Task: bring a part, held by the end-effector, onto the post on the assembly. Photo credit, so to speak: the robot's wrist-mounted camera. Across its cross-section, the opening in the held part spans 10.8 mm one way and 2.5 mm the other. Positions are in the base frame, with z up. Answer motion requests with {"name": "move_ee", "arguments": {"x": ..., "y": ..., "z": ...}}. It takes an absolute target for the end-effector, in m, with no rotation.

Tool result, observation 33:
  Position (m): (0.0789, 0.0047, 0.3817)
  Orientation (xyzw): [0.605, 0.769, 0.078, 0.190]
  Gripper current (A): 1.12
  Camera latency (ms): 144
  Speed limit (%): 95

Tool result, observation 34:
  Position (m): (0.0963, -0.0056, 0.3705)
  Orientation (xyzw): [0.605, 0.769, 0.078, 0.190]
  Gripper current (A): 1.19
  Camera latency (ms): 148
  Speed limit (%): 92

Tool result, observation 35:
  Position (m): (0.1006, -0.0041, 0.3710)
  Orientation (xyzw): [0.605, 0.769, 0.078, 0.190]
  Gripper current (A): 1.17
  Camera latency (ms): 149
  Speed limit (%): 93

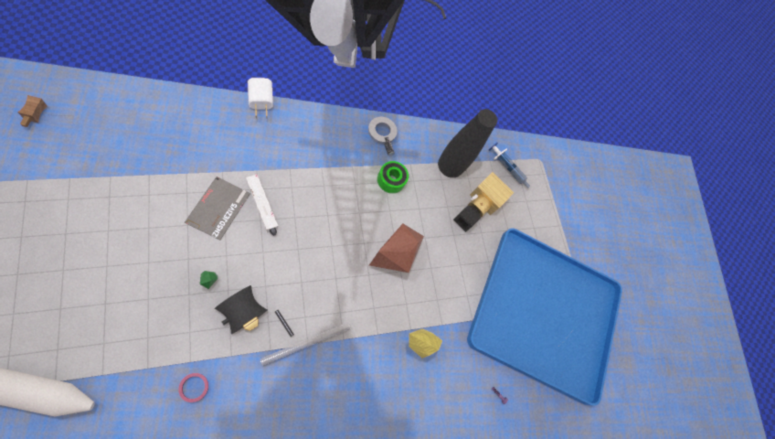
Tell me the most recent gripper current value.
1.17 A
